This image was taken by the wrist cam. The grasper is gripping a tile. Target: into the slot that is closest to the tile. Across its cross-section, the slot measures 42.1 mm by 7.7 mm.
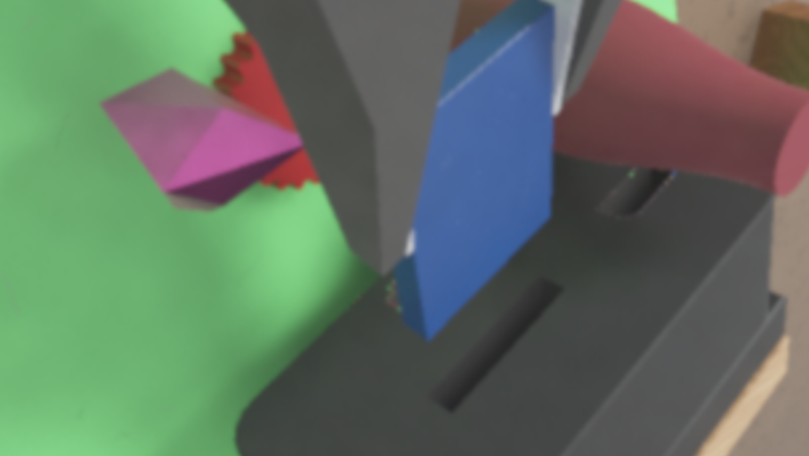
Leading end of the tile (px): [479, 268]
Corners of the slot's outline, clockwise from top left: [539, 275], [565, 288], [451, 413], [426, 396]
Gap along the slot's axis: 26.2 mm
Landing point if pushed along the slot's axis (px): [498, 341]
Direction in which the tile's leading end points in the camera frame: [0.10, 0.65, 0.75]
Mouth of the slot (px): [498, 341]
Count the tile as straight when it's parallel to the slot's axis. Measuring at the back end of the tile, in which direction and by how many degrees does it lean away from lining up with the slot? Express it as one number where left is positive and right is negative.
-6°
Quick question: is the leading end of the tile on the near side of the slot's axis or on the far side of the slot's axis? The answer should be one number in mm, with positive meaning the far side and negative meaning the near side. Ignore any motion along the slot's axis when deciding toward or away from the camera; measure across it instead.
-0.2
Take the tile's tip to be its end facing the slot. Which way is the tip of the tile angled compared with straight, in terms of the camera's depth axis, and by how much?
Away from the camera, 7°
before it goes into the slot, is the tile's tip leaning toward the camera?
no
